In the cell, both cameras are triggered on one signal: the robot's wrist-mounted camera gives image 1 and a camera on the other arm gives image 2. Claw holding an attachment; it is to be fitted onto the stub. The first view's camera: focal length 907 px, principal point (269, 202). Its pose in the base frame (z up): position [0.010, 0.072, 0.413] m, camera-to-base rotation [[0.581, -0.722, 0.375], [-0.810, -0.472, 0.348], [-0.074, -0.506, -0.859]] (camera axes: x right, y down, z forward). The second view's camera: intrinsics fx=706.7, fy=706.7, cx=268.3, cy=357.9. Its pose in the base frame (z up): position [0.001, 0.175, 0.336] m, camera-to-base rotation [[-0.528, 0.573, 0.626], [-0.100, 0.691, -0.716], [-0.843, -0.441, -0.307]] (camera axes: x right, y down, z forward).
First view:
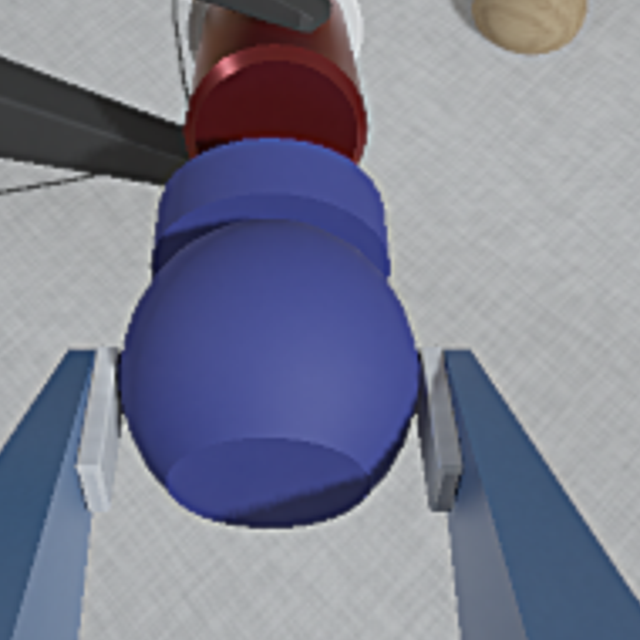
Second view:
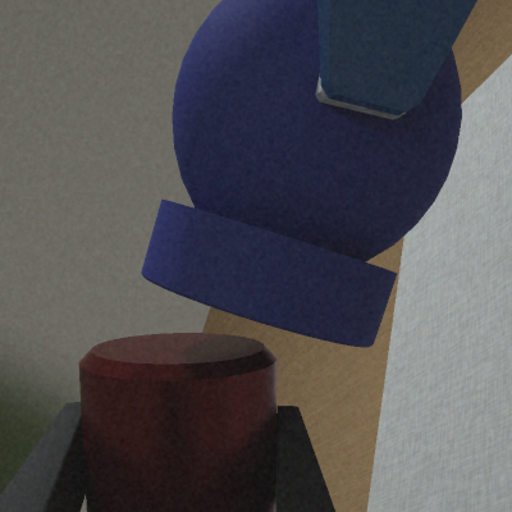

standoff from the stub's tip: 4.3 mm
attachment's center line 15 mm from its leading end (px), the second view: (295, 186)
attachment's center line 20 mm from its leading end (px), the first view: (269, 354)
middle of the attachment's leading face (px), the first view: (271, 219)
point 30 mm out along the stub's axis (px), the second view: (172, 80)
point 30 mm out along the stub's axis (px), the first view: (278, 272)
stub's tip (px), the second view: (179, 346)
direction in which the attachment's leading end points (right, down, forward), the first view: [0.01, -0.73, 0.68]
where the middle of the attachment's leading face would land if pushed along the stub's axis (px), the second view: (258, 345)

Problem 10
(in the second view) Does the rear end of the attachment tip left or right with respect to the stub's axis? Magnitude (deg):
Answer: 17.4 deg right

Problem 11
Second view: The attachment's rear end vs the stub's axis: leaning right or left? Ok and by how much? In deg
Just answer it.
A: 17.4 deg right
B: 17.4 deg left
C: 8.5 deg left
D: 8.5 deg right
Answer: A
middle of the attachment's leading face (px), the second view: (257, 309)
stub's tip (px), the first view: (276, 137)

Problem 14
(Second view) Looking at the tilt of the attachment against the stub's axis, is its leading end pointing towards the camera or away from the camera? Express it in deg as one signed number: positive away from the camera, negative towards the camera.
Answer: -1.1
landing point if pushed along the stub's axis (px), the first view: (271, 202)

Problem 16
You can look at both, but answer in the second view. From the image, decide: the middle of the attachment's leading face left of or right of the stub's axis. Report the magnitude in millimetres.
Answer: 9.4 mm right
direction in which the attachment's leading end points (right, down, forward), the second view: [-0.30, 0.94, 0.15]
